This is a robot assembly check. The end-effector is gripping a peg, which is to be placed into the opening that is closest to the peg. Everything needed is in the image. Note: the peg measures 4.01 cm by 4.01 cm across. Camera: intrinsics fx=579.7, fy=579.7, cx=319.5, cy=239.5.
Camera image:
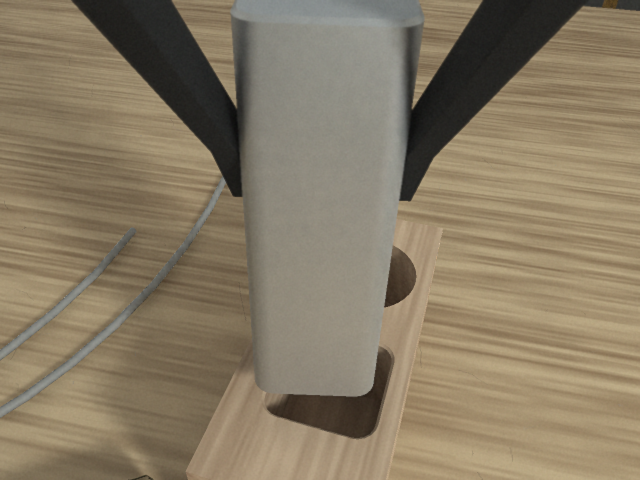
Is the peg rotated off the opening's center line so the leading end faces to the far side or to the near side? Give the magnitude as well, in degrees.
3 deg to the near side
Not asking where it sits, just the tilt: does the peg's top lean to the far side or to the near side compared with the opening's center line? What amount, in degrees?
3 deg to the far side
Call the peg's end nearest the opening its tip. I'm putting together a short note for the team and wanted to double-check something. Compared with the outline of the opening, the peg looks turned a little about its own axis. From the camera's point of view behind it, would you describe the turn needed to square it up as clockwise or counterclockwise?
Clockwise
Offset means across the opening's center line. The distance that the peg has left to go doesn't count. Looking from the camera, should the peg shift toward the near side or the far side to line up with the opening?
Near side
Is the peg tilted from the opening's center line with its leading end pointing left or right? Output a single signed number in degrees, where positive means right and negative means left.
-1
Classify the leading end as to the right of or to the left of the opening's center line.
Left
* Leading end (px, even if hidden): (315, 349)
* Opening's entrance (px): (330, 377)
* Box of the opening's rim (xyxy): [258, 323, 395, 441]
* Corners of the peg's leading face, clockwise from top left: (267, 309), (366, 313), (370, 396), (256, 392)
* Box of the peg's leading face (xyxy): [256, 309, 370, 396]
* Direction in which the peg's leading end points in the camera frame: [-0.03, 0.78, 0.63]
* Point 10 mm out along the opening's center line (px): (330, 360)
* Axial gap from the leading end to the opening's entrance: 0.014 m
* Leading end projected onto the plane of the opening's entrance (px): (314, 372)
